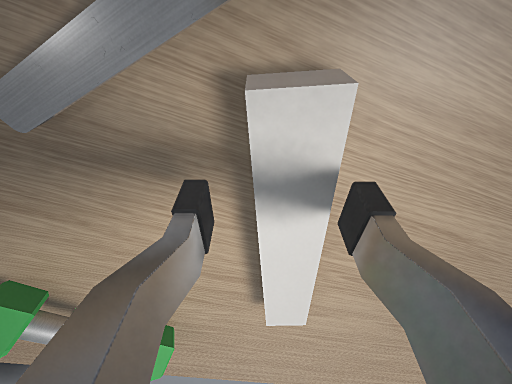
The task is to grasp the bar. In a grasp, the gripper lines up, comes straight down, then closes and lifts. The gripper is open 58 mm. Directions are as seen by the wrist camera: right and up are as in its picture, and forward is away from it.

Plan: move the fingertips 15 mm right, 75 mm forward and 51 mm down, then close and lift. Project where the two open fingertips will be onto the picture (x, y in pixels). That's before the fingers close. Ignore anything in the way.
[250, 263] and [324, 264]

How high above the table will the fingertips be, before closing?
6 mm

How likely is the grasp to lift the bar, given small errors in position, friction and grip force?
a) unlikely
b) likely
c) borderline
b
